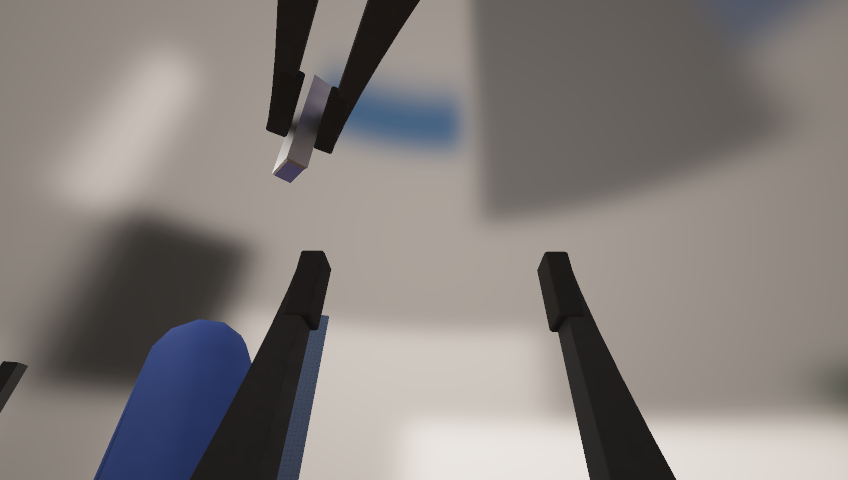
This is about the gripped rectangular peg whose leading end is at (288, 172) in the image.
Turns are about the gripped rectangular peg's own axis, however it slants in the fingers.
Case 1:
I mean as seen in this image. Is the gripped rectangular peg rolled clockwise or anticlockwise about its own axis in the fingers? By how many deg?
Clockwise, 15°

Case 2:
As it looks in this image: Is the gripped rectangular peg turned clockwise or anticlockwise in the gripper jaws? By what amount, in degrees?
Clockwise, 15°

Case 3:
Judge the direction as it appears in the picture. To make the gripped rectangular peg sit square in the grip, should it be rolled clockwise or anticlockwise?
Anticlockwise

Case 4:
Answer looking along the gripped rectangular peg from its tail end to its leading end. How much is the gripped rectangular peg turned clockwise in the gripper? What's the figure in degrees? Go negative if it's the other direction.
-15
